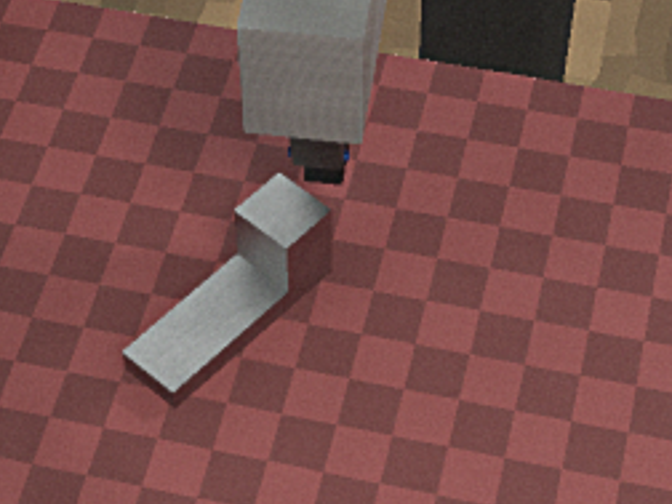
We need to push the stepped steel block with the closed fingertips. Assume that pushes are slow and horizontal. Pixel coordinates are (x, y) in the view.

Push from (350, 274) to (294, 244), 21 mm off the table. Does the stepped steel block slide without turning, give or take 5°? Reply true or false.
false
